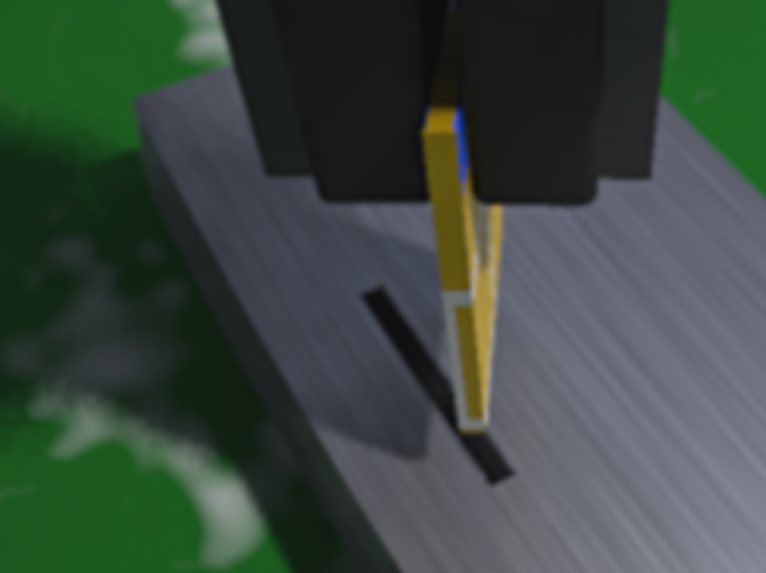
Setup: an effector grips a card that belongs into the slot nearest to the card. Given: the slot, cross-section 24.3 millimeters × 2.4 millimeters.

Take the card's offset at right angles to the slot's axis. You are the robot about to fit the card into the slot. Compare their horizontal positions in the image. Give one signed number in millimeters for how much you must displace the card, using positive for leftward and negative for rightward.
+4 mm
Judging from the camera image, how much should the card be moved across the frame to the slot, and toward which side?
4 mm toward the left
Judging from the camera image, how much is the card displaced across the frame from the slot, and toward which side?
4 mm toward the right
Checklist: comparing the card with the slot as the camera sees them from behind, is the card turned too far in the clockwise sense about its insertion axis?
Yes
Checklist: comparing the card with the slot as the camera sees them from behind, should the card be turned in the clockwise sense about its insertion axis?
No
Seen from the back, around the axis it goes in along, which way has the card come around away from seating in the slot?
Clockwise
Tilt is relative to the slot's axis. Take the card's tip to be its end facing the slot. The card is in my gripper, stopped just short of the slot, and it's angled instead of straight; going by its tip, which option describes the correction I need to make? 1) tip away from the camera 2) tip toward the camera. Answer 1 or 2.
1
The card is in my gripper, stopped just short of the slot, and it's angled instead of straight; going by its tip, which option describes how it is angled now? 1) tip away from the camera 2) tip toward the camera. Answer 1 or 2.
2
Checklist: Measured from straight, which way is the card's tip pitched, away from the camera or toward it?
The tip is pitched 2° toward the camera.
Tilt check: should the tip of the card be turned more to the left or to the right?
left
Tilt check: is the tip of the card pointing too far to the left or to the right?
right
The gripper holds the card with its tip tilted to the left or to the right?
The tip is tilted to the right.
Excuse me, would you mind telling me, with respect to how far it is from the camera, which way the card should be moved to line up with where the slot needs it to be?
Nearer the camera
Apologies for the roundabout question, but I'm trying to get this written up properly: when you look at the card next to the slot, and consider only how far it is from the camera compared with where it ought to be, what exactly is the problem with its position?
It's too far from the camera
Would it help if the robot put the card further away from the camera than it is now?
No
